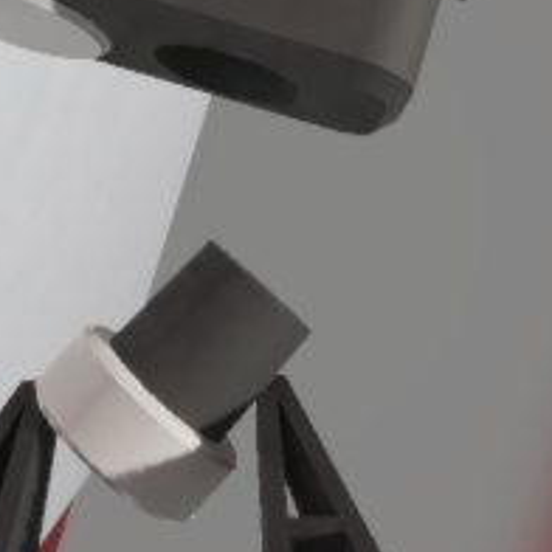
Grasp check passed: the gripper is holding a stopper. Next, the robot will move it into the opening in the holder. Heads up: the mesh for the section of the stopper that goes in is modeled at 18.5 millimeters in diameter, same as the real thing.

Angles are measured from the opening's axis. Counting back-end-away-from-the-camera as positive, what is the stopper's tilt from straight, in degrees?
8 degrees
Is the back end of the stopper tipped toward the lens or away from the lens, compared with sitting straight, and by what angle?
Away from the lens, 8°
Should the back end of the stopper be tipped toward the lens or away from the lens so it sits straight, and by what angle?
Toward the lens, 8°
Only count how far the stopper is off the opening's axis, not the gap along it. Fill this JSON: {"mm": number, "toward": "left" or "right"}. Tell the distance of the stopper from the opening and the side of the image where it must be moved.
{"mm": 11.4, "toward": "left"}
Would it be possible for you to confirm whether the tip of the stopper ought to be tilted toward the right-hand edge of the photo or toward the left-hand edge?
It ought to be tilted toward the left-hand edge.
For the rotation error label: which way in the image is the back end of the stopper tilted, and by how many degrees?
Left, 25°
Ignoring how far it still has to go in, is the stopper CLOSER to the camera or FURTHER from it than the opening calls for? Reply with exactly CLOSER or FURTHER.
FURTHER
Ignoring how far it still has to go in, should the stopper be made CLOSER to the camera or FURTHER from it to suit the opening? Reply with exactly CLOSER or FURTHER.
CLOSER
